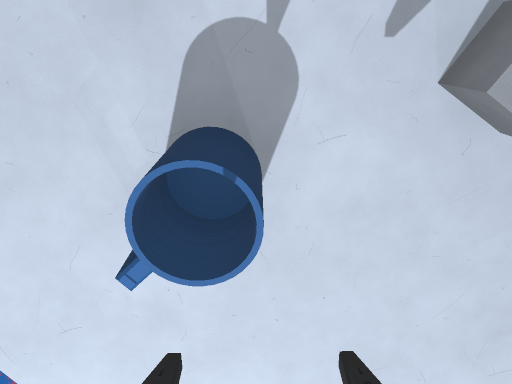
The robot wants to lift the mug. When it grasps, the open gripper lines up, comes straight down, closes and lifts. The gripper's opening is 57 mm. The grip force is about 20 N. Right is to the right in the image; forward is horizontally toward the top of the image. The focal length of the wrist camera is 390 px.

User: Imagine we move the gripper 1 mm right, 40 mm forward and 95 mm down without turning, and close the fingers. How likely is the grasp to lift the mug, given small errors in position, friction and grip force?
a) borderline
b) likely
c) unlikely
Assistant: b

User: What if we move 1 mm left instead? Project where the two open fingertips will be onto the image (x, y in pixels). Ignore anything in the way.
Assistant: (178, 360) and (335, 358)
